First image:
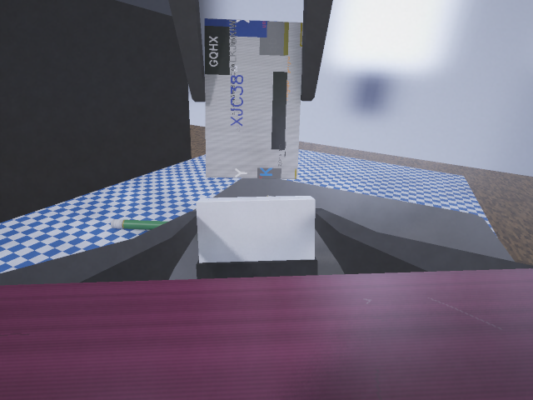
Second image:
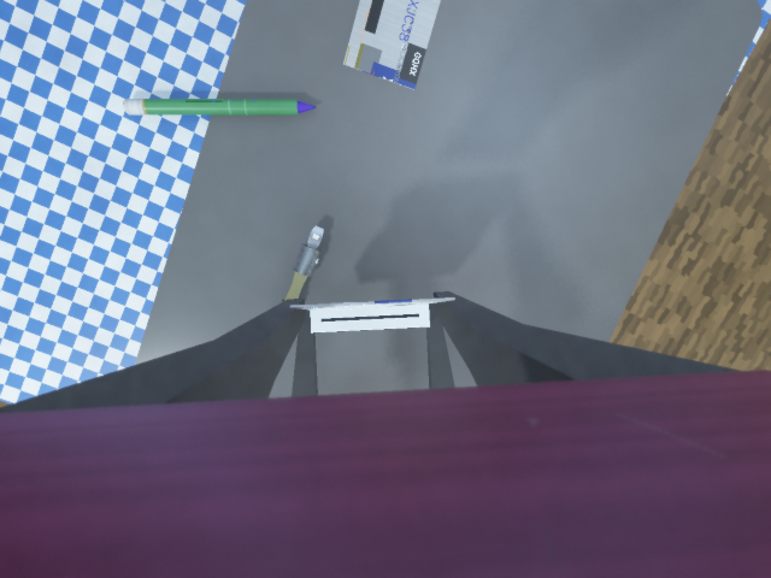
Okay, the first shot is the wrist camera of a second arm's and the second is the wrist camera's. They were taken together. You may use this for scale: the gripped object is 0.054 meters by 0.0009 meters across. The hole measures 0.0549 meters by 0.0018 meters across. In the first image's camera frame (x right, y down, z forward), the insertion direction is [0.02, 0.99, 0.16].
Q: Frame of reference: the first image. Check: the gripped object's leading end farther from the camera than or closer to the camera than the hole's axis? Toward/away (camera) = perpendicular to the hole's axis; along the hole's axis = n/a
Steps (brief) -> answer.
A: Leading end at [251, 178], hole at [255, 198]
Gap along the axis ≈ 11.2 mm
Pushed straight in, it lands at [252, 197]
Its miss has a component of 1.5 px farther from the camera
Scale that way ≈ 0.25 px/mm
Offset = 1.5 / 0.25 = 6.0 mm
Final answer: farther

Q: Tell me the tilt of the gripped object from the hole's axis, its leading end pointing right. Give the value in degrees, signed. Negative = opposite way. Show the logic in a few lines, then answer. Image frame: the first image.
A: Leading end at [251, 178]
50 mm back along its center line: [253, 89]
If it were straight, that would be at [249, 89]
The difference has a component of 3.5 px right
At about 1.77 px/mm, that's 3.5 / 1.77 = 2.0 mm
Its rear end leans asin(2.0 / 50) = 2° that way, so its leading end points left
Final answer: -2

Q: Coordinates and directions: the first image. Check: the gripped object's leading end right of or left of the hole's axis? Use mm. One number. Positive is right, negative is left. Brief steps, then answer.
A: Leading end at [251, 178], hole at [255, 198]
Gap along the axis ≈ 11.2 mm
Pushed straight in, it lands at [252, 197]
Its miss has a component of 3.5 px left
Scale that way ≈ 1.7 px/mm
Offset = 3.5 / 1.7 = 2.1 mm
Final answer: -2.1

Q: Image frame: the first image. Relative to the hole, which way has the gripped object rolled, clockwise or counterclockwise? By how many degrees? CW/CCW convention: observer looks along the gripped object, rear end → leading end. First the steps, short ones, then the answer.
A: Across its leading end, its midline runs from [208, 177] to [294, 179]
Matched to the hole, that would run from [208, 177] to [294, 179]
So it's rolled about 0°
Final answer: 0°

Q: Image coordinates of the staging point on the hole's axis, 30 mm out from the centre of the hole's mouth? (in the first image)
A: [254, 145]

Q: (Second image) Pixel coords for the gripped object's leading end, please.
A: [365, 307]

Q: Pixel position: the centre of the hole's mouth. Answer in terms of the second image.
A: [370, 317]

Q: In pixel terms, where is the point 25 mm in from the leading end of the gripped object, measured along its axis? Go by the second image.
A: [367, 306]

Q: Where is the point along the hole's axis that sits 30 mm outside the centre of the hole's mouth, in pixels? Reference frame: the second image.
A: [370, 318]

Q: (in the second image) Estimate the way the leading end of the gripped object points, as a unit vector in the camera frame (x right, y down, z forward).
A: [-0.08, 0.06, 1.00]

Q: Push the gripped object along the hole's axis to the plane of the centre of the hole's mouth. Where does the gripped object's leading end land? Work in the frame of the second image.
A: [366, 307]

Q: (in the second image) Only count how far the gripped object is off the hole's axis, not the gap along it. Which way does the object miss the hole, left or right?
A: left
